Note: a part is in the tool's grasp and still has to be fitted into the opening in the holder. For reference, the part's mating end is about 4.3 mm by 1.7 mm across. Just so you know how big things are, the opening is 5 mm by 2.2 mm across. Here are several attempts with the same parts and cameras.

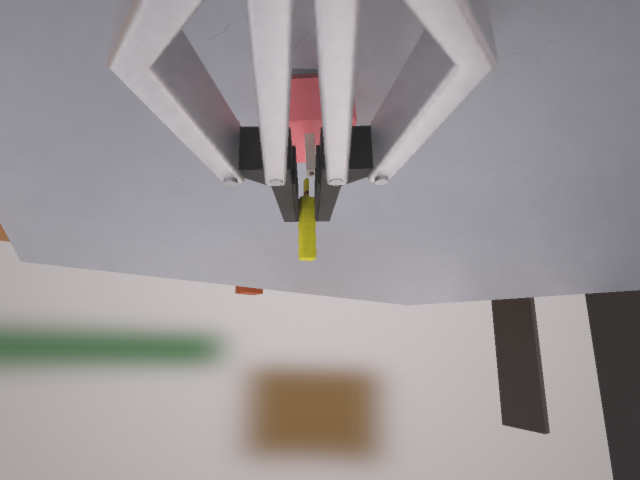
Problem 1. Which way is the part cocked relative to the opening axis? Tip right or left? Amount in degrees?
right, 3°
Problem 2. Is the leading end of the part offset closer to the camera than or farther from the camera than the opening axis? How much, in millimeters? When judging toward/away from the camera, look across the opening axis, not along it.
closer, 3 mm
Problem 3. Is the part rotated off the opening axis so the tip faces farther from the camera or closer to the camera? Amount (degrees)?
0°

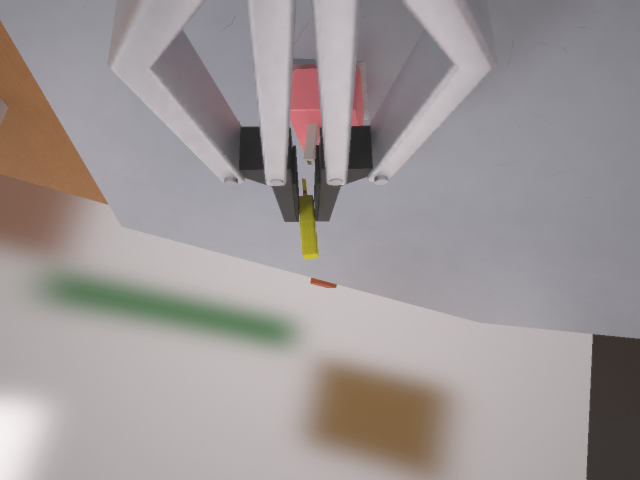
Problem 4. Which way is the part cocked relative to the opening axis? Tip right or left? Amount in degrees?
left, 10°
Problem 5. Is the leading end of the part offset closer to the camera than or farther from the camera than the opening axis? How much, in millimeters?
closer, 3 mm
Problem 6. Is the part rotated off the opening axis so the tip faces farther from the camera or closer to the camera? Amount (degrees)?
farther, 8°

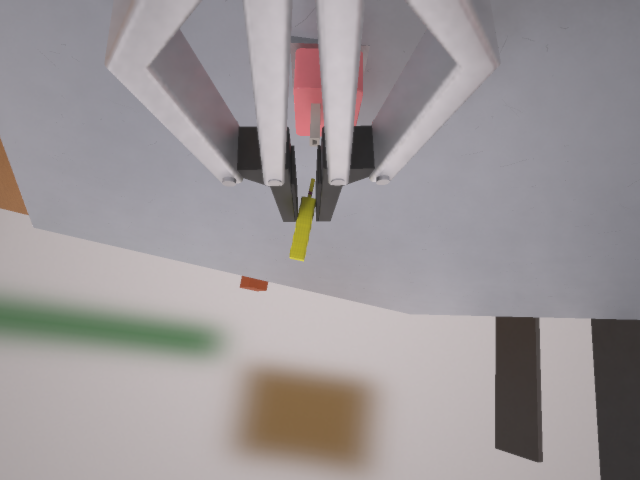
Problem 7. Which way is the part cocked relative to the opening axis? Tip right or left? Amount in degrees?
right, 9°
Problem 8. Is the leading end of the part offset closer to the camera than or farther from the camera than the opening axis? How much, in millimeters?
closer, 3 mm
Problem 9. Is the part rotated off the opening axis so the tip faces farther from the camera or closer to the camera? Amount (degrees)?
closer, 5°

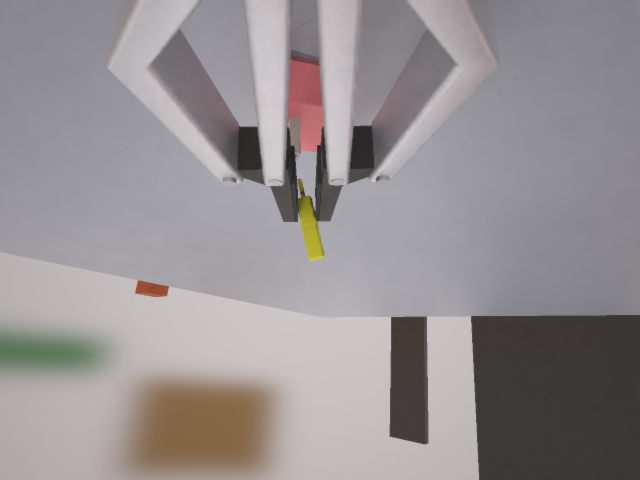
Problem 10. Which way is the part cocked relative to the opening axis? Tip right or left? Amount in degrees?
left, 11°
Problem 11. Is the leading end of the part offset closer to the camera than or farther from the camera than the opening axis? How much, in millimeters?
closer, 1 mm
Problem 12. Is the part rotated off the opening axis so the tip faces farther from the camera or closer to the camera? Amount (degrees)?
closer, 2°

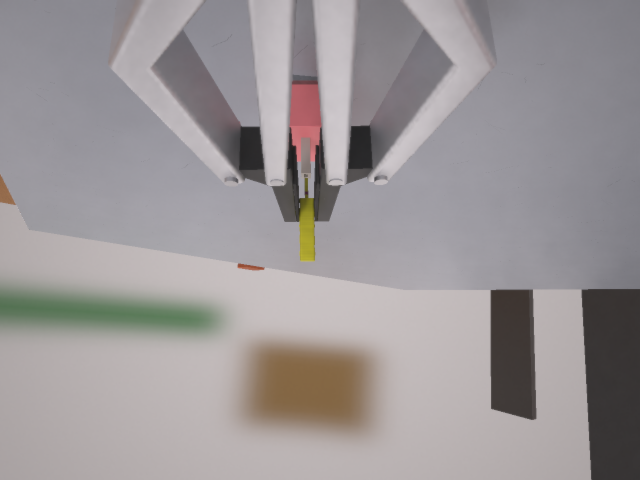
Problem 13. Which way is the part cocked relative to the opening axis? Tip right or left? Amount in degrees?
0°
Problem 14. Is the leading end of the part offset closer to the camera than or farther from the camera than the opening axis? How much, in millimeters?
closer, 16 mm
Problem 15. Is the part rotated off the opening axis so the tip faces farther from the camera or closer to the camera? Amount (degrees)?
closer, 4°

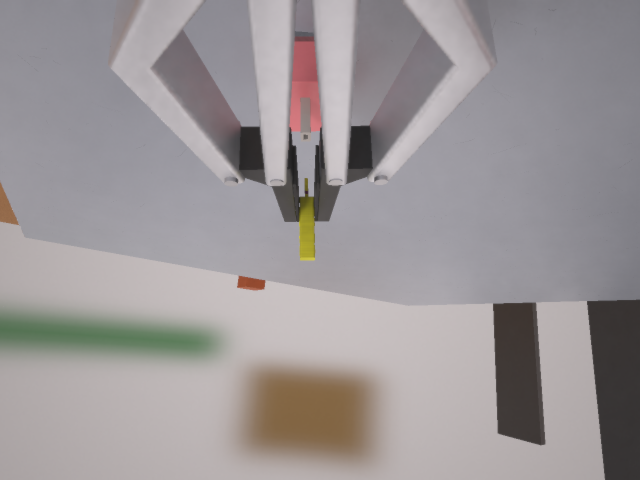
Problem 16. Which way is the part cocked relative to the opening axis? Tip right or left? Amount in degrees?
0°
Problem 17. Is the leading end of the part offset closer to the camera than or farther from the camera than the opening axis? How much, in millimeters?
0 mm
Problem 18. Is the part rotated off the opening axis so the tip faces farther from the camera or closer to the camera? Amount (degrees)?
0°
